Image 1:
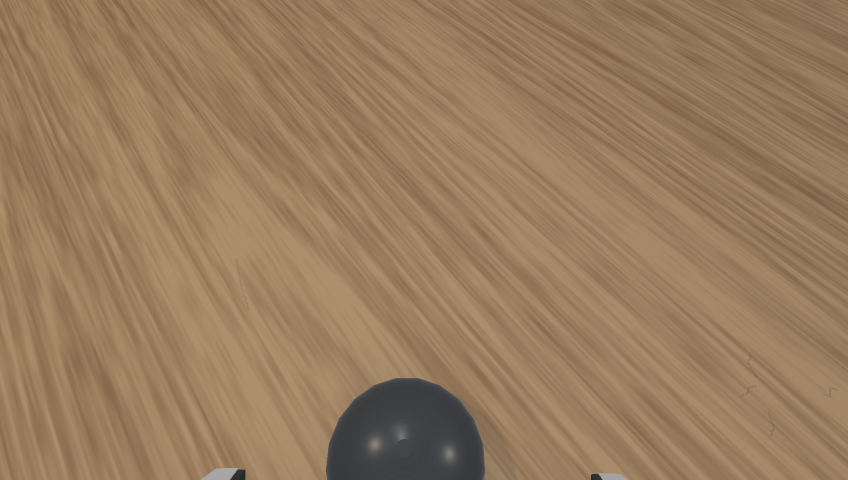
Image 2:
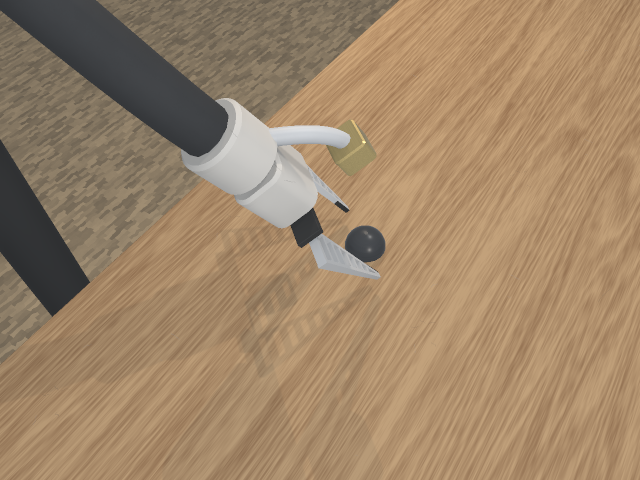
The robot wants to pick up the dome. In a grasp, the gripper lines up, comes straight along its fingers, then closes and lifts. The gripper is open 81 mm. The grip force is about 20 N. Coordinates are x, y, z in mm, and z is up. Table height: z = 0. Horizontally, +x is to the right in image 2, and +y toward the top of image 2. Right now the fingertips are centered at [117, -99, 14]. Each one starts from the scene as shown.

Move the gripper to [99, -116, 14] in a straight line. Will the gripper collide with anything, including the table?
No.

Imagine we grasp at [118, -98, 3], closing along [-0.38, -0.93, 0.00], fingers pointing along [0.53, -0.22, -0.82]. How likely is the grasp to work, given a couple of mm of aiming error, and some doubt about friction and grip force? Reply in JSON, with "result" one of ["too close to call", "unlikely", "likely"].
{"result": "likely"}

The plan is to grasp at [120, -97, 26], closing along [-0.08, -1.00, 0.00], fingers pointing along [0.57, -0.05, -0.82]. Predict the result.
The fingers miss it, and close on air.
